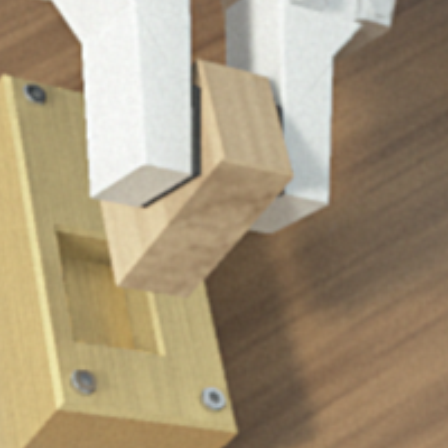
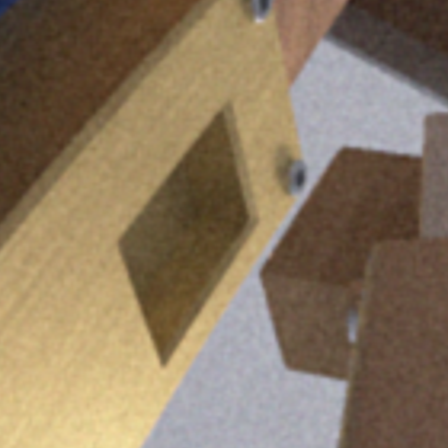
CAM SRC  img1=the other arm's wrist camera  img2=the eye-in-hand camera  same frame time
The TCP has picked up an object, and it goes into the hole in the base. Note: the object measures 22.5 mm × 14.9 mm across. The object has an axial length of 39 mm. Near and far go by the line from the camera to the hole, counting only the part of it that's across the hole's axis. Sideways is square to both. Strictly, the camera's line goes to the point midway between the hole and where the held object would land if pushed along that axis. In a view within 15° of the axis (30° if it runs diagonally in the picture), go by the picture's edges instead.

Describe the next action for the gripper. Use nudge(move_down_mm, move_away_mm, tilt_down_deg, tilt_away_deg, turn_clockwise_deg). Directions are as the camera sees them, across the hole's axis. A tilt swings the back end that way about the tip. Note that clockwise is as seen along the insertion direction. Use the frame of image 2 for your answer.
nudge(-0.6, -1.0, 0, 0, 0)
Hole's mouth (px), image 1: (109, 288)
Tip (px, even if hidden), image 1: (140, 244)
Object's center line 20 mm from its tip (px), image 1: (193, 180)
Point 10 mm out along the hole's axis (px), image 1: (133, 259)
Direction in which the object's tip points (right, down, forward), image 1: [-0.50, 0.53, 0.69]
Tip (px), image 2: (309, 254)
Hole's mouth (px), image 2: (195, 230)
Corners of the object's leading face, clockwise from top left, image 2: (336, 152), (352, 240), (282, 361), (258, 272)
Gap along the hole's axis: 15 mm
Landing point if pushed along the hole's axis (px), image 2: (198, 236)
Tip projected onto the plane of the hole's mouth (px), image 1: (104, 289)
